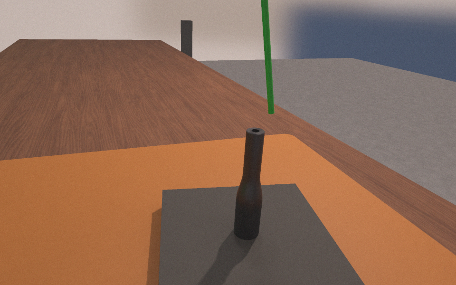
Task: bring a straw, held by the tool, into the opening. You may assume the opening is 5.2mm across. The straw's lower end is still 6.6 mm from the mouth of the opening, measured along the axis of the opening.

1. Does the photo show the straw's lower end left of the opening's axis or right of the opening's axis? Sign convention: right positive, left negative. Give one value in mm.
9
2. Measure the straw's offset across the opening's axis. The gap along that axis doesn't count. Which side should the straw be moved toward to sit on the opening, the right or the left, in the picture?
left
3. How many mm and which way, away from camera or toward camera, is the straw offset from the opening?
18 mm away from the camera.
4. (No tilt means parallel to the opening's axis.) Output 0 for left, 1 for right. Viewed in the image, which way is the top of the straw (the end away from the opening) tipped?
0
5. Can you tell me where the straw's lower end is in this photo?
(271, 113)
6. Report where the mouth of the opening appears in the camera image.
(255, 130)
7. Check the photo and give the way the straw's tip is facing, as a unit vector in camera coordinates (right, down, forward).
[0.11, 0.91, 0.40]
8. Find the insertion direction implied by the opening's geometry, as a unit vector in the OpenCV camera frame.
[-0.05, 0.91, 0.41]
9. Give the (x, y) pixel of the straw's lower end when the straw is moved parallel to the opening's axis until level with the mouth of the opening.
(270, 122)
